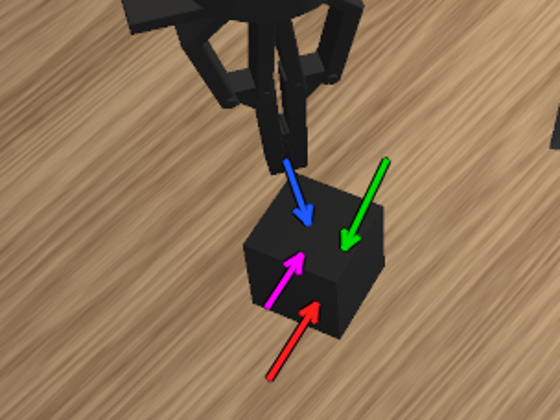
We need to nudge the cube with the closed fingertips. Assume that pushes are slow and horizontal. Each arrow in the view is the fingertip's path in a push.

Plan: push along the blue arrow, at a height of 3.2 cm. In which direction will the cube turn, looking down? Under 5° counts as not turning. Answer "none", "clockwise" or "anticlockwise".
none
